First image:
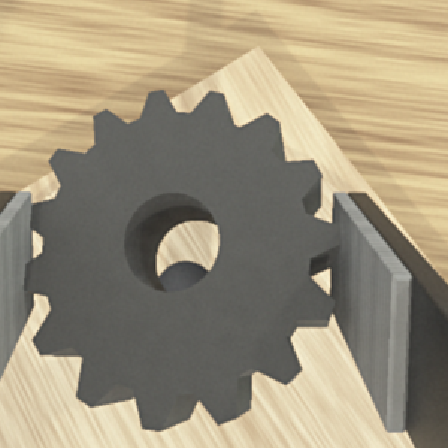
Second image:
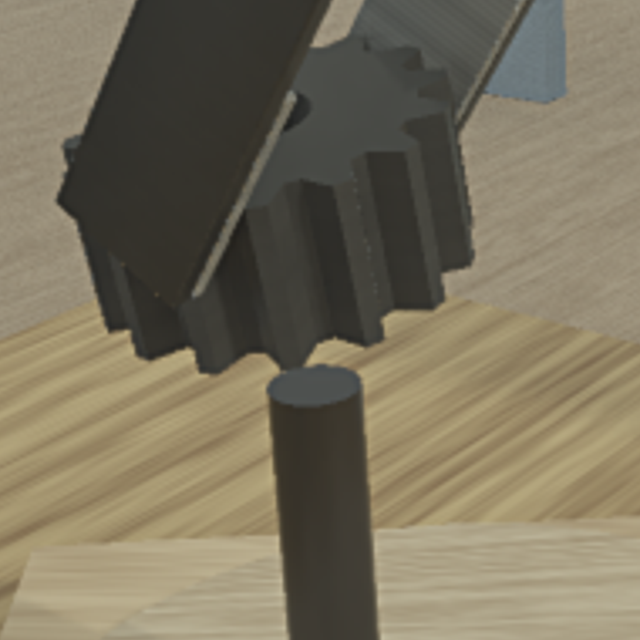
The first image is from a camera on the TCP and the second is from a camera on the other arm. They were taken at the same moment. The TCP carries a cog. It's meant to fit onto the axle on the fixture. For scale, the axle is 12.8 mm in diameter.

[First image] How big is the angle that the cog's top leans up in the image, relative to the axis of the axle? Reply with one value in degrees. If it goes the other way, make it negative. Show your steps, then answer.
Leading end at [195, 261]
20 mm back along its center line: [173, 242]
If it were straight, that would be at [198, 243]
The difference has a component of 0.7 px up in the image
At about 6.66 px/mm, that's 0.7 / 6.66 = 0.1 mm
Its top leans asin(0.1 / 20) = 0° that way
Final answer: 0

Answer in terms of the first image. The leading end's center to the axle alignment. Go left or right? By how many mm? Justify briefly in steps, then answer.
Leading end at [195, 261], axle at [185, 293]
Gap along the axis ≈ 15.6 mm
Pushed straight on, it lands at [194, 272]
Its miss has a component of 8.6 px right
Scale that way ≈ 4.91 px/mm
Offset = 8.6 / 4.91 = 1.8 mm
Final answer: 1.8 mm left

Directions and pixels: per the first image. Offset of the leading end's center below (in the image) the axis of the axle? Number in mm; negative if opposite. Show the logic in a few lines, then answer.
Leading end at [195, 261], axle at [185, 293]
Gap along the axis ≈ 15.6 mm
Pushed straight on, it lands at [194, 272]
Its miss has a component of 21.6 px up in the image
Scale that way ≈ 5.19 px/mm
Offset = 21.6 / 5.19 = 4.2 mm
Final answer: -4.2

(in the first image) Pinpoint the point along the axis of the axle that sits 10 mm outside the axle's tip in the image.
[186, 288]

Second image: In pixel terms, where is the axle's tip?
[314, 384]

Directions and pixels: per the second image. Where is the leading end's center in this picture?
[287, 265]

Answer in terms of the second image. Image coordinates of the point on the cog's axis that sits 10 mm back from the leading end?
[273, 199]

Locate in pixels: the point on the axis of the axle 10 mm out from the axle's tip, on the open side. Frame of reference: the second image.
[309, 314]

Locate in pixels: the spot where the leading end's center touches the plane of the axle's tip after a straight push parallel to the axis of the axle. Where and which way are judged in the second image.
[296, 373]

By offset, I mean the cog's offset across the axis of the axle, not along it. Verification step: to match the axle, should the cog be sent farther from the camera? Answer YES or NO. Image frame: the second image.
NO

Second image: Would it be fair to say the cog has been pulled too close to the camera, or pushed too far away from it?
pushed
